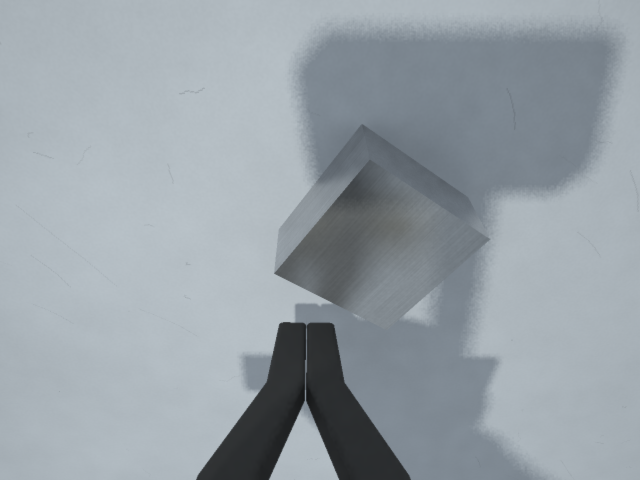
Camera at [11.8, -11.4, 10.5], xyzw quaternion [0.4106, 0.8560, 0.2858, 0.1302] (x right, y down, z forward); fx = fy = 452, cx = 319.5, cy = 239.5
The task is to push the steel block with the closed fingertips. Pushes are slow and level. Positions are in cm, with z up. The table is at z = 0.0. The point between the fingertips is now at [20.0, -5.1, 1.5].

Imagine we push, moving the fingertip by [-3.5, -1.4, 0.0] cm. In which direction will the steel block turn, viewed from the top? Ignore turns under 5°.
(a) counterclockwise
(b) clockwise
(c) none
b
